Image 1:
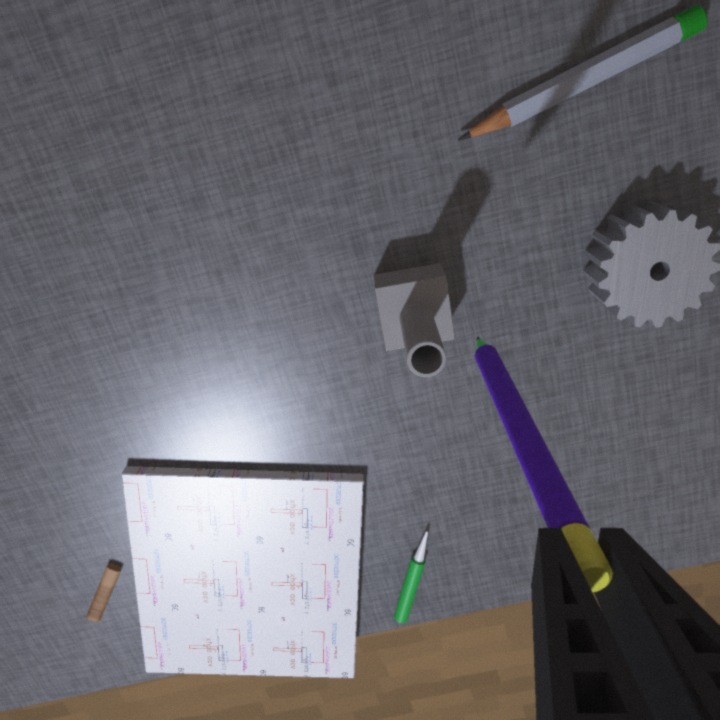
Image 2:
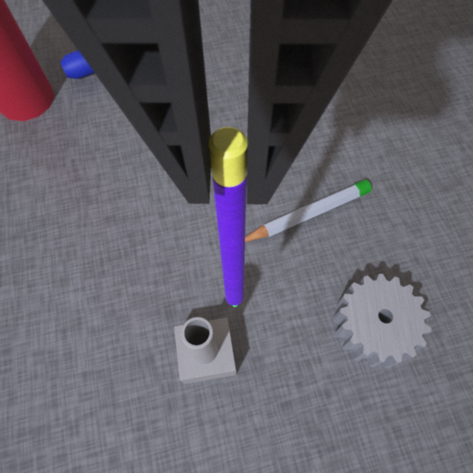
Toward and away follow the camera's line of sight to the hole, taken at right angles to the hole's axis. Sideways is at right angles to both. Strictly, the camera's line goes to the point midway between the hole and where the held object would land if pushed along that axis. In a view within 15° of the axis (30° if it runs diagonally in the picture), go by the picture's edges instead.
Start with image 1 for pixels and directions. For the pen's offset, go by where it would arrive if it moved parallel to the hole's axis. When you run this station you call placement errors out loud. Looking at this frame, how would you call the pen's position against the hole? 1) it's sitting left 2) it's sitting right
2

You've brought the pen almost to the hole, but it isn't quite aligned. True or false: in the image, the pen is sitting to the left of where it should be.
False

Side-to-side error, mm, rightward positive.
21.1 mm

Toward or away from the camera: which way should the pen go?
Away from the camera

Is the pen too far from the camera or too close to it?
Too close to the camera, by 4.1 mm.
